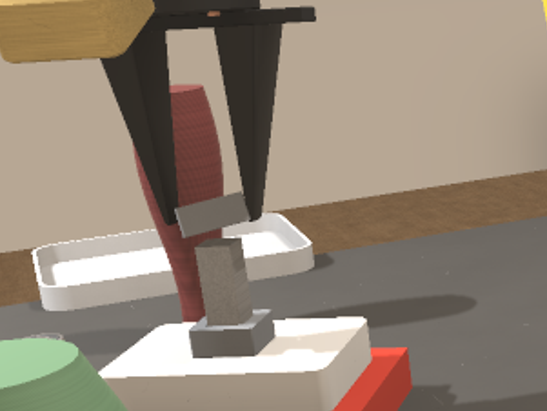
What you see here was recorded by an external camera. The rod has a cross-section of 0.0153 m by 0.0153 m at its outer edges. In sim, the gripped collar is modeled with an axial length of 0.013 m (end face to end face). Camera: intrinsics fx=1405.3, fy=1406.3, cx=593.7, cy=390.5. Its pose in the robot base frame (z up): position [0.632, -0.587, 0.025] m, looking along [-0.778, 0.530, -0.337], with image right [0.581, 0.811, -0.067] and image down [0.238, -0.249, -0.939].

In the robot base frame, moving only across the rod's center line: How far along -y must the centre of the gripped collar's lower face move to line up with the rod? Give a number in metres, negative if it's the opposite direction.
+0.002
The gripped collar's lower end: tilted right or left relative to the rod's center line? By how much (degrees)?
Right, 8°
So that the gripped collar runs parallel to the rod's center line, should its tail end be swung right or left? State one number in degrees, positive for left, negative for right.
-8
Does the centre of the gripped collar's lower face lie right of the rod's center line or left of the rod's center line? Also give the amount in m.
Right, 0.001 m
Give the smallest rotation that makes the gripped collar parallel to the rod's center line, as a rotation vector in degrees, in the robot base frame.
[-4, 14, 0]
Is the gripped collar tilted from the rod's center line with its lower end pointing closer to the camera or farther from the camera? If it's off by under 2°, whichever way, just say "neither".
Closer
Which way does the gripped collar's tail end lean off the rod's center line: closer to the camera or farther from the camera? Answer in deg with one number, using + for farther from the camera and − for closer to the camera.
+12
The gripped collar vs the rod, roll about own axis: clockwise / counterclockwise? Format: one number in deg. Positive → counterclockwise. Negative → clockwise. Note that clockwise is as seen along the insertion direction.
+22
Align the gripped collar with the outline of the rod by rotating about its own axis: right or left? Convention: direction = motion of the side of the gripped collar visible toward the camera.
Left
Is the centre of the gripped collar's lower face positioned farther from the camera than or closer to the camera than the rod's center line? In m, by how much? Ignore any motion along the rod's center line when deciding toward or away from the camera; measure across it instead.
Can't tell exactly from this view: somewhere between 0.000 m and 0.016 m farther. I'd look again from closer, or from another side.
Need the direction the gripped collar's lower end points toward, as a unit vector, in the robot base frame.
[0.24, 0.06, -0.97]
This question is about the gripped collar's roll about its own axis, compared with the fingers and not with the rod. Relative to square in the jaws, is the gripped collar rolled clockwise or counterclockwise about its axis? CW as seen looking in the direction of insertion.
Counterclockwise
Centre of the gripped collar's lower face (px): [217, 229]
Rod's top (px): [218, 242]
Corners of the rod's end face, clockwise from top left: [194, 247], [207, 238], [241, 237], [229, 246]
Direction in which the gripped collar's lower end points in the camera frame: [0.26, 0.95, 0.18]
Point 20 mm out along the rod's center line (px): [210, 196]
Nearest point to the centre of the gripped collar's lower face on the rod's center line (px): [216, 231]
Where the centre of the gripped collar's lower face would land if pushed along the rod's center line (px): [219, 240]
